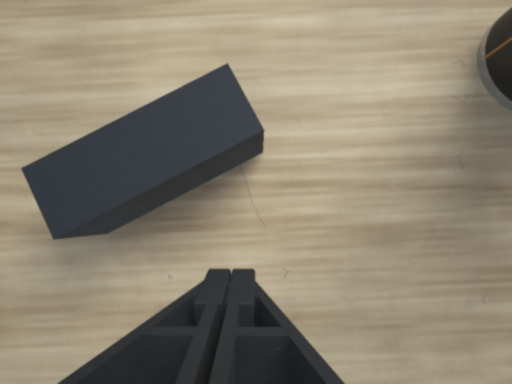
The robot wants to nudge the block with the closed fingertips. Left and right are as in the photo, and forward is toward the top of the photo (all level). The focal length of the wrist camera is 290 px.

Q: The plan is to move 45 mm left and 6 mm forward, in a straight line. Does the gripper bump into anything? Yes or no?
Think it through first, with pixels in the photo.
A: Path of the gripper's tip: [231, 288] to [109, 271]
Height above the table: 25 mm to 25 mm
Nothing is in the way.
Answer: No
